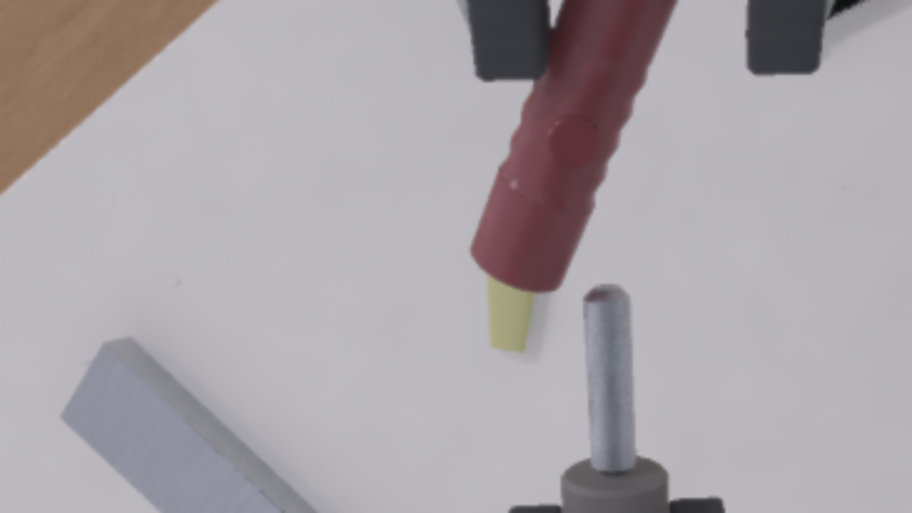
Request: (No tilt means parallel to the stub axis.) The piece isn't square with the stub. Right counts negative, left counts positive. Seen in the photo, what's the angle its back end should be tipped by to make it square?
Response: 24.1°
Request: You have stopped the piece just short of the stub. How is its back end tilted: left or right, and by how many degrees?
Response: Right, 24.1°
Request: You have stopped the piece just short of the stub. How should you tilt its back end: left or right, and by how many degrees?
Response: Left, 24.1°
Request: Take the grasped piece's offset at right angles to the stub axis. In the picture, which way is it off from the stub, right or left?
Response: left
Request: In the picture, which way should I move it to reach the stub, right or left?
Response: right
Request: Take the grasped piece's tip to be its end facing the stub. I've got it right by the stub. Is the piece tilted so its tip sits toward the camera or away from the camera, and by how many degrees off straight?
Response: Tip away from the camera, 15.1°
